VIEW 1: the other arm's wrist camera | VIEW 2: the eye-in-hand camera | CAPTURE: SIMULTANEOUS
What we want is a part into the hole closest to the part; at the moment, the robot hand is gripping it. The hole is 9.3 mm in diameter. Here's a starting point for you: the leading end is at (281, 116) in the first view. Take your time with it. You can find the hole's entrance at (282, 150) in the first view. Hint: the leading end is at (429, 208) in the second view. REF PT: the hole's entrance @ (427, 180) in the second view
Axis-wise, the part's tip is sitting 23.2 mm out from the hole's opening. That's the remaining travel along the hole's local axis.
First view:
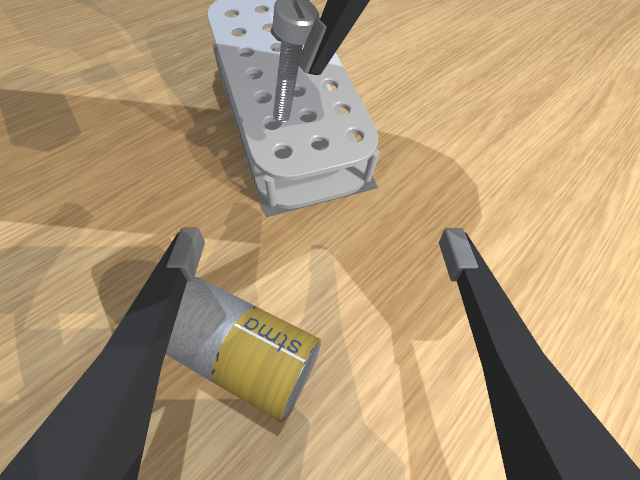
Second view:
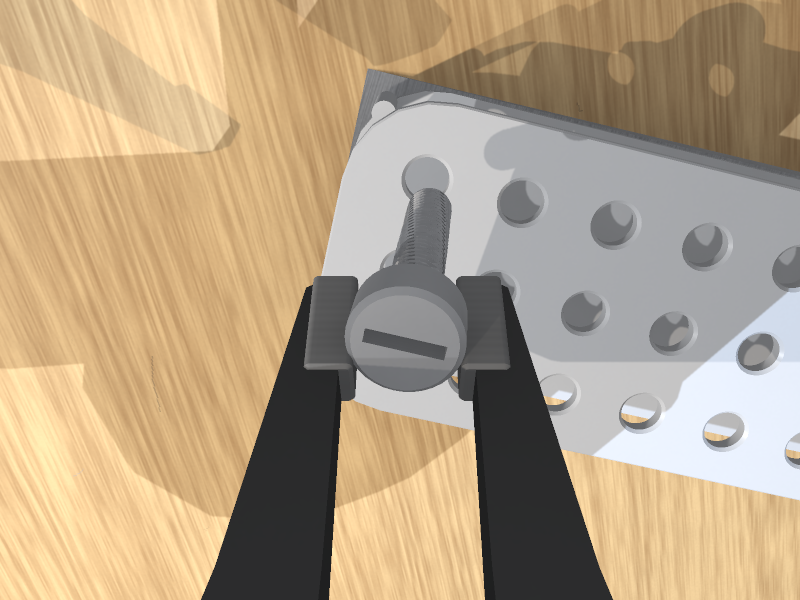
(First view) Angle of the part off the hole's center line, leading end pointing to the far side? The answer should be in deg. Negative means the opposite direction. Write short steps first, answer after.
Leading end at (281, 116)
30 mm back along its center line: (290, 56)
If it were straight, that would be at (277, 54)
The difference has a component of 1.2 px to the near side
At about 1.75 px/mm, that's 1.2 / 1.75 = 0.7 mm
Its back end leans asin(0.7 / 30) = 1° that way, so its leading end points to the far side
Answer: 1
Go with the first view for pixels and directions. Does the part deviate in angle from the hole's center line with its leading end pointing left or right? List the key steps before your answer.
Leading end at (281, 116)
30 mm back along its center line: (290, 56)
If it were straight, that would be at (277, 54)
The difference has a component of 12.6 px right
At about 2.65 px/mm, that's 12.6 / 2.65 = 4.8 mm
Its back end leans asin(4.8 / 30) = 9° that way, so its leading end points left
Answer: Left
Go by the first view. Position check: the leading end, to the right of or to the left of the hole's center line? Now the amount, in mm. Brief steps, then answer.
Leading end at (281, 116), hole at (282, 150)
Gap along the axis ≈ 23.2 mm
Pushed straight in, it lands at (283, 150)
Its miss has a component of 1.0 px right
Scale that way ≈ 1.91 px/mm
Offset = 1.0 / 1.91 = 0.5 mm
Answer: 0.5 mm right
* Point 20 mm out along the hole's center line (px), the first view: (280, 121)
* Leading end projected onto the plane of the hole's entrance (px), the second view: (426, 182)
